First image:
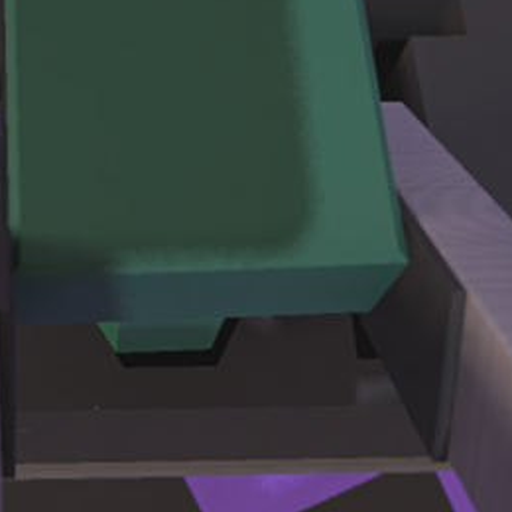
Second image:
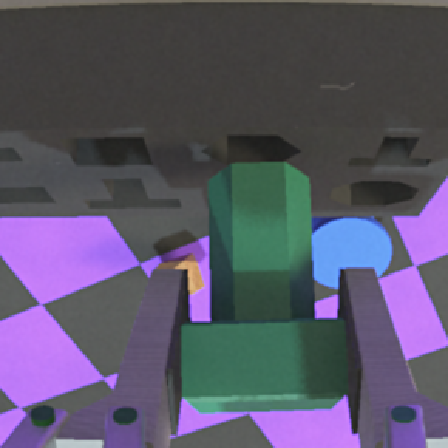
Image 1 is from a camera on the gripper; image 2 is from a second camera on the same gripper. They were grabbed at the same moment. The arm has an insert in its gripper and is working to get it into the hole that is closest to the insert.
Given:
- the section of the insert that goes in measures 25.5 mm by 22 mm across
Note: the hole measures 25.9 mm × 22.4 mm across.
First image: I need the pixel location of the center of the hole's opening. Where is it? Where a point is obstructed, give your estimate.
(165, 290)

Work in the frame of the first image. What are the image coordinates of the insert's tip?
(157, 271)

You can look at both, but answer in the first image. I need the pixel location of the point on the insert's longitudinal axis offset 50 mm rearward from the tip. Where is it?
(187, 117)

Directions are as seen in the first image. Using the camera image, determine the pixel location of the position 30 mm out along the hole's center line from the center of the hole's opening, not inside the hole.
(187, 206)

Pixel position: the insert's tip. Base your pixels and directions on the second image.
(258, 178)

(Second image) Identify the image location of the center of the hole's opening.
(251, 151)

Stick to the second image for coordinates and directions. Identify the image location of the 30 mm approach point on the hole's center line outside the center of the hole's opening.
(251, 267)

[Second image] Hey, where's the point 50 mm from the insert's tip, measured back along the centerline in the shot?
(264, 378)

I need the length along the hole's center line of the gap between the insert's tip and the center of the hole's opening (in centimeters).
0.74 cm

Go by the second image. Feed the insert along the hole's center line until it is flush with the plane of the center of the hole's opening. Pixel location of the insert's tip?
(258, 151)

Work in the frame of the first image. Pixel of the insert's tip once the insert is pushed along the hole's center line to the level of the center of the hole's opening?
(153, 289)

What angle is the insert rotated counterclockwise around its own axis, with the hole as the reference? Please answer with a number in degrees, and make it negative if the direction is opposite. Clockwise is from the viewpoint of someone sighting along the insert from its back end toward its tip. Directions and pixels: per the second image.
1

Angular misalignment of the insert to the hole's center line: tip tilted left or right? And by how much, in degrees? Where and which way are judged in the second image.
Left, 1 degree

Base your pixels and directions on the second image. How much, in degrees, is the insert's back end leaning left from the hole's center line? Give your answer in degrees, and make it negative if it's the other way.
-1

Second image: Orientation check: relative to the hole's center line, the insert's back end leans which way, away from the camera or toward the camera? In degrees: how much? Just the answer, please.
Toward, 3 degrees

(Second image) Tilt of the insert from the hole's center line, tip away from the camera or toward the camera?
Away

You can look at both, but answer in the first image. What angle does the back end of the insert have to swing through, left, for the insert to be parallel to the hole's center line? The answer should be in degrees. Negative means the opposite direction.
-1
